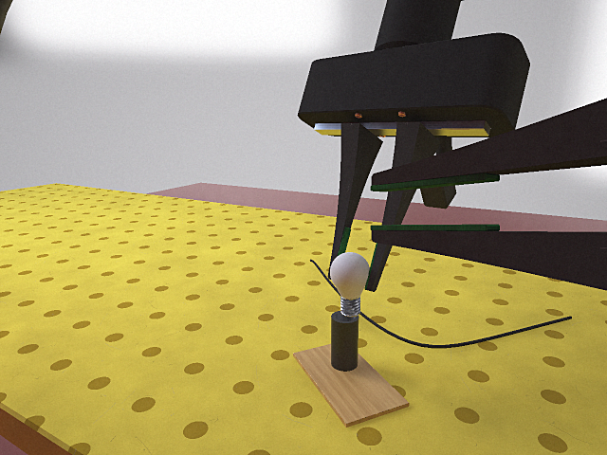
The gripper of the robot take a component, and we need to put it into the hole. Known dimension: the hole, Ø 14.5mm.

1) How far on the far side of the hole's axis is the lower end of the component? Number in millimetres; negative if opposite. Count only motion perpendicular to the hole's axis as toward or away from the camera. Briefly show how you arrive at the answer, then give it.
Lower end at (350, 312), hole at (345, 316)
Gap along the axis ≈ 8.4 mm
Pushed straight in, it lands at (350, 323)
Its miss has a component of 6.4 px closer to the camera
Scale that way ≈ 0.66 px/mm
Offset = 6.4 / 0.66 = 9.7 mm
Answer: -9.7

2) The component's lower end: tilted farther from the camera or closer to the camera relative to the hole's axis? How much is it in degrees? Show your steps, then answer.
If it were straight, the component would be seen about 63° from end-on
It's seen about 61° from end-on
Its top leans 63 - 61 = 2° closer to the camera, so its lower end points farther from the camera
Answer: Farther, 2°

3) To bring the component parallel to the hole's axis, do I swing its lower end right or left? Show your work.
Lower end at (350, 312)
30 mm back along its center line: (350, 272)
If it were straight, that would be at (351, 271)
The difference has a component of 1.5 px left
At about 1.49 px/mm, that's 1.5 / 1.49 = 1.0 mm
Its top leans asin(1.0 / 30) = 2° that way, so its lower end points right
Answer: Left

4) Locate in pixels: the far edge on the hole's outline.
(345, 312)

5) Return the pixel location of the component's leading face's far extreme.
(350, 307)

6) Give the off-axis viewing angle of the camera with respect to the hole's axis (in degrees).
63°

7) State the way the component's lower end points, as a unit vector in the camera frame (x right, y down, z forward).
[0.05, 0.95, 0.31]
